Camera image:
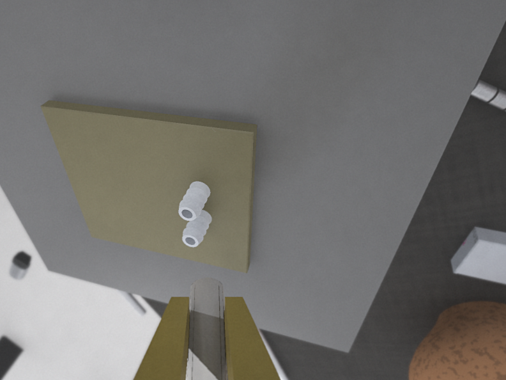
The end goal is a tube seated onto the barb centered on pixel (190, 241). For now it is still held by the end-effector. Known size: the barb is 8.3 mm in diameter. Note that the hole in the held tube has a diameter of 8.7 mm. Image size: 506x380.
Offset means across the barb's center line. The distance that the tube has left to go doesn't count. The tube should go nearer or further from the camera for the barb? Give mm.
Nearer, 2.0 mm.
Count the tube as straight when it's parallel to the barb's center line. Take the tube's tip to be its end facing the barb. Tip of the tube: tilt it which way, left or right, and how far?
17° to the right
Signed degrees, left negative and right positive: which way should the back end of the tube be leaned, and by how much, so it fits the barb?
-17°
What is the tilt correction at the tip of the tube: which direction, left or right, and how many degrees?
Right, 17°
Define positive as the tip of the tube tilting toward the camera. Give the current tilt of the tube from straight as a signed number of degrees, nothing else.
-7
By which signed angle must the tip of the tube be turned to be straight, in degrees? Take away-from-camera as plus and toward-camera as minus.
-7°
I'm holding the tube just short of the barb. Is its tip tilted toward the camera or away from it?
Away from the camera.
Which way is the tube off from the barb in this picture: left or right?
right
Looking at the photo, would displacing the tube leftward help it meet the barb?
Yes
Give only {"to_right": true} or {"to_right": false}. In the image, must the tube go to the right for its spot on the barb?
{"to_right": false}
